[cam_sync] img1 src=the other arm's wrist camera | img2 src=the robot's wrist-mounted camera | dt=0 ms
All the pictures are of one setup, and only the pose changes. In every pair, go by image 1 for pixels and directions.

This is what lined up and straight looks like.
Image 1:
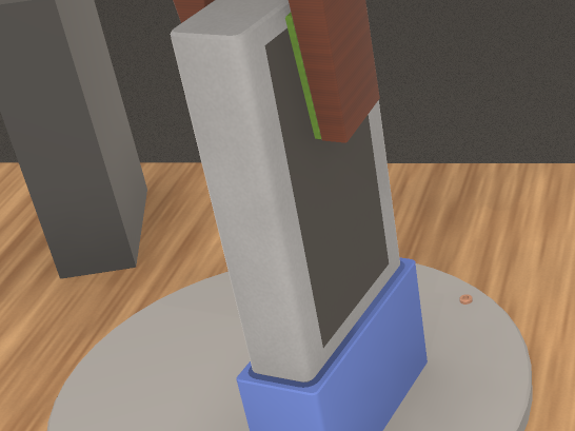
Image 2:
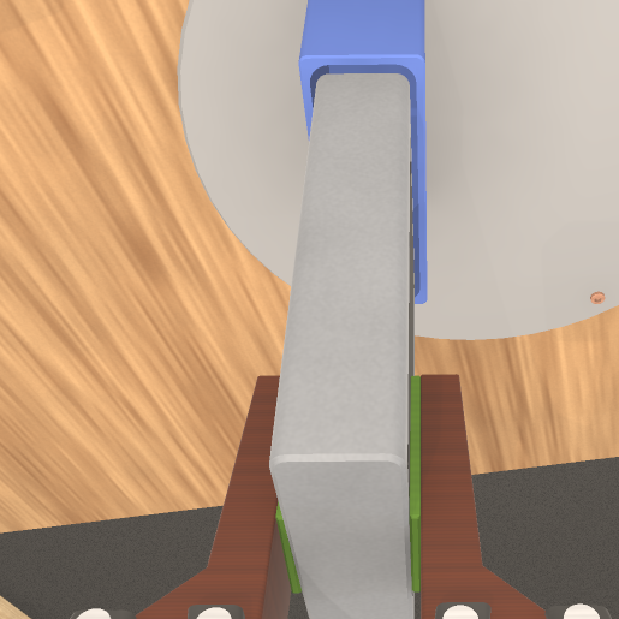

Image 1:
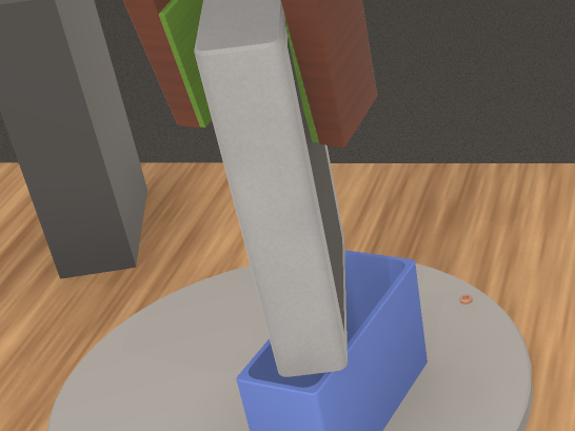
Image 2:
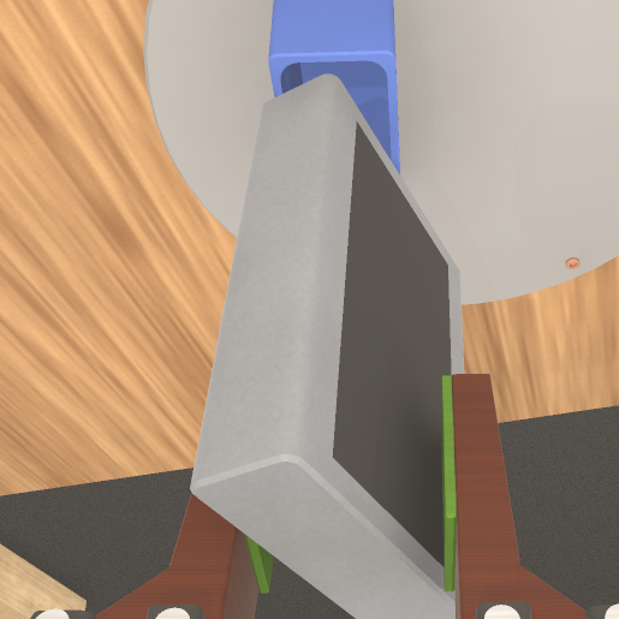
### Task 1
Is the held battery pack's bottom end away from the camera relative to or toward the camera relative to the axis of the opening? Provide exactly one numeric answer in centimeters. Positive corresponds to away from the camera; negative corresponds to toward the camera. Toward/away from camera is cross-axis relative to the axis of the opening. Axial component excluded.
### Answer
0.32
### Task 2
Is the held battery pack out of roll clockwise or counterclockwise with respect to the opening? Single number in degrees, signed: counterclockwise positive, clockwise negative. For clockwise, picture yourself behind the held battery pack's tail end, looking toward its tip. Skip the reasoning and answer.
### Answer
26
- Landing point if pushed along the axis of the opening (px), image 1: (315, 311)
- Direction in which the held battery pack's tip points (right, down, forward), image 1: [0.09, 0.72, 0.68]

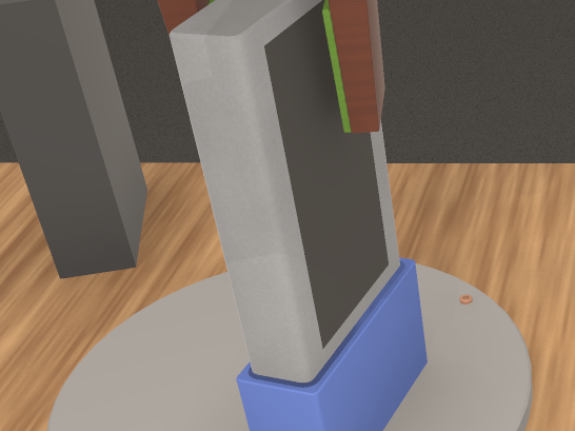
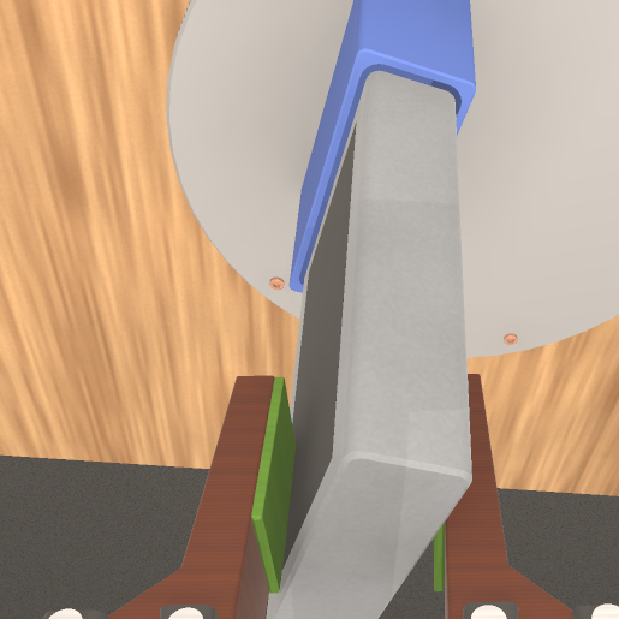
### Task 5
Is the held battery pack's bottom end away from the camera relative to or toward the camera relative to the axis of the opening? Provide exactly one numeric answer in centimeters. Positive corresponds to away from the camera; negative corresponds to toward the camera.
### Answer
-0.04
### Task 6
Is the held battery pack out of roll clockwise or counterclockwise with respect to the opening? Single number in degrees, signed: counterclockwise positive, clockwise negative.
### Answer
0
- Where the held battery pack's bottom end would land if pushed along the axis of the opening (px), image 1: (330, 316)
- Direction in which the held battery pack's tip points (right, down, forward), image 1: [0.09, 0.79, 0.61]

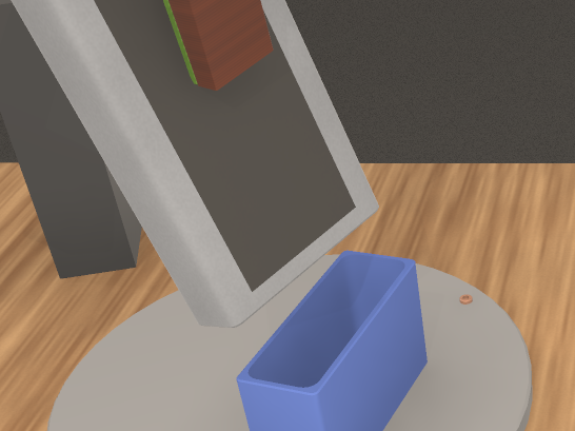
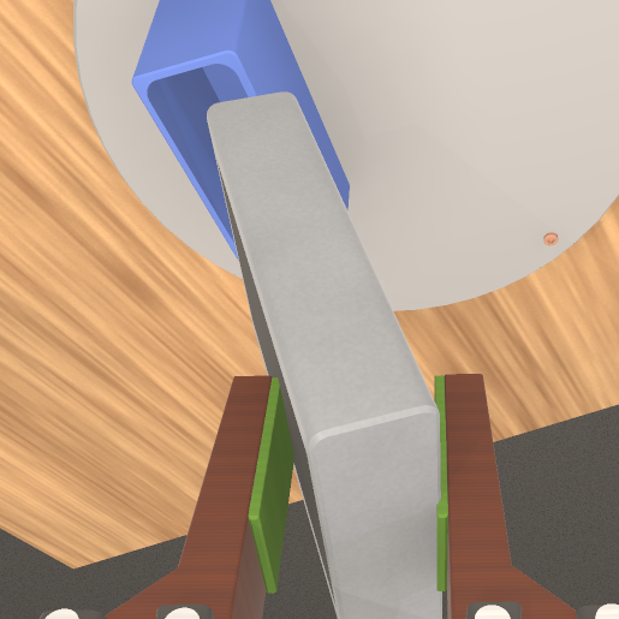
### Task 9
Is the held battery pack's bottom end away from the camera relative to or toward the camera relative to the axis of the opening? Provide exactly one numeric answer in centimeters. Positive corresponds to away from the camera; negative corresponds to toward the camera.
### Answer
0.35
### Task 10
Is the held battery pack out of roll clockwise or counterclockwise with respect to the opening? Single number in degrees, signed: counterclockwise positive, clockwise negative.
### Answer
-15
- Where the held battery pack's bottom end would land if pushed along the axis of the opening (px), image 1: (302, 313)
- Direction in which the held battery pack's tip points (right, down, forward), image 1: [0.38, 0.80, 0.47]

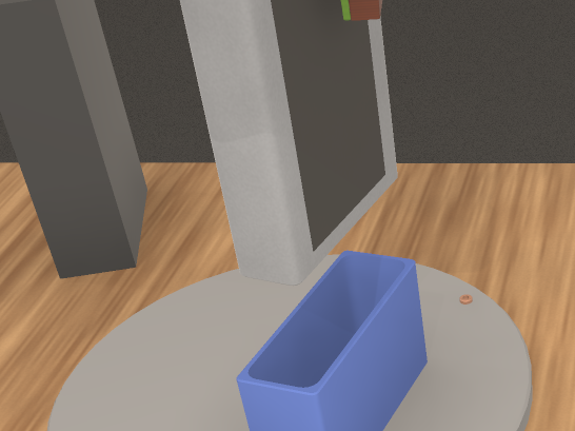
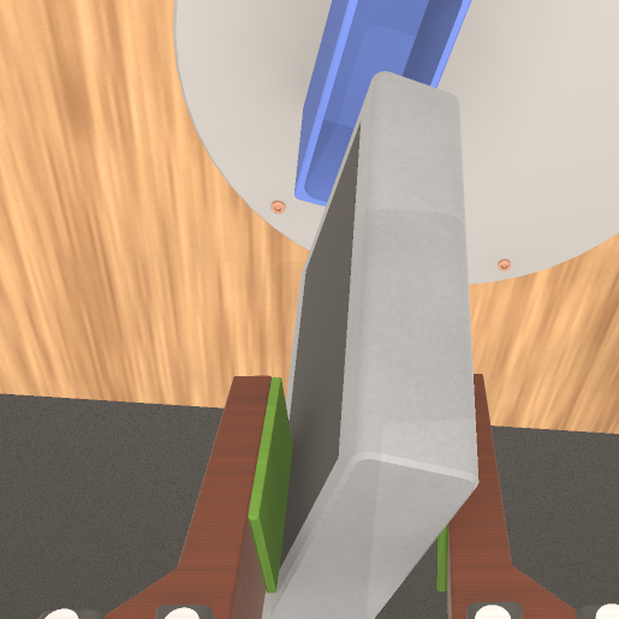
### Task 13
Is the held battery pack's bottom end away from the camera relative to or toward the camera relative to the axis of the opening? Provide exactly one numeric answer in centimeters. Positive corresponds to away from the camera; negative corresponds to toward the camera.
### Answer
0.69
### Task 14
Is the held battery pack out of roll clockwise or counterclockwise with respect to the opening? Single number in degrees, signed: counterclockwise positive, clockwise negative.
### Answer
-2
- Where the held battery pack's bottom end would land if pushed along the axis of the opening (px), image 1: (337, 300)
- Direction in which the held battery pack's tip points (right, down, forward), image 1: [0.08, 0.78, 0.62]
